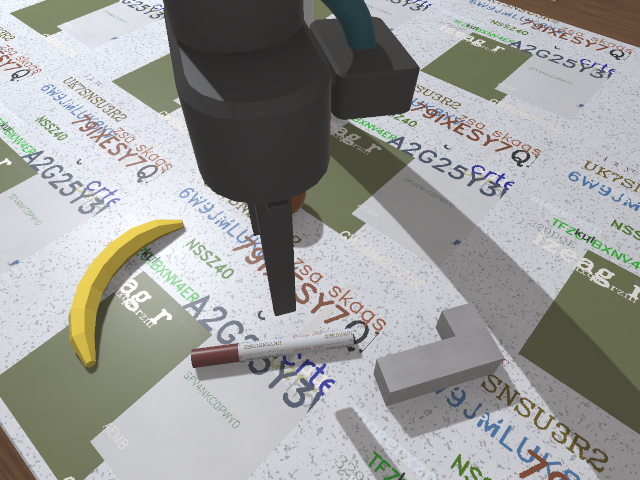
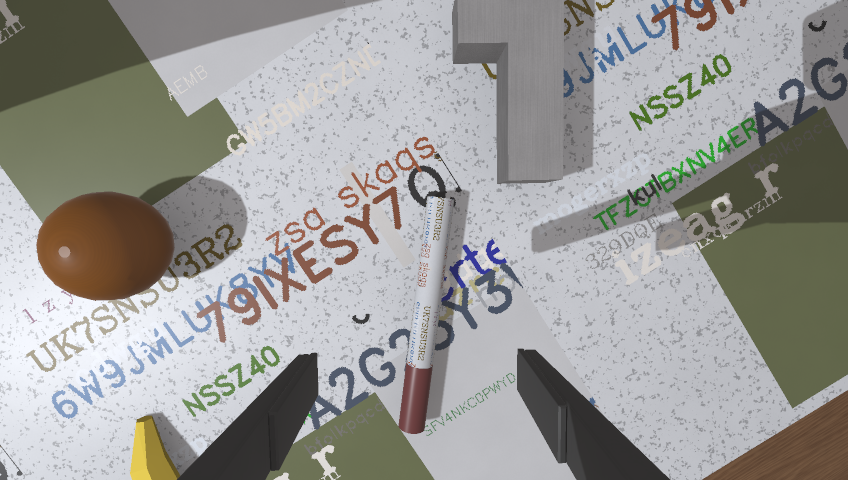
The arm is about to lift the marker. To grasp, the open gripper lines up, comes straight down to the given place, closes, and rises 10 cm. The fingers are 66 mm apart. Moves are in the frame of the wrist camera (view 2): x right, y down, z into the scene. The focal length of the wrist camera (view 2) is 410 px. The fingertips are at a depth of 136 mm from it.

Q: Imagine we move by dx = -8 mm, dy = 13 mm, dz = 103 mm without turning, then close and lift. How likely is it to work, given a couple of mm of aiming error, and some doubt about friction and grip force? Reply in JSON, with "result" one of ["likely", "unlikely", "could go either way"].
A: {"result": "unlikely"}

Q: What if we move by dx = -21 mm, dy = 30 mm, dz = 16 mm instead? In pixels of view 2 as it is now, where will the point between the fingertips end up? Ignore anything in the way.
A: (362, 438)

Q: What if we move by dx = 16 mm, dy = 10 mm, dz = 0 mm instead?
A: (466, 399)

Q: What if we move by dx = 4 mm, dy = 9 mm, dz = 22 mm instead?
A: (429, 375)
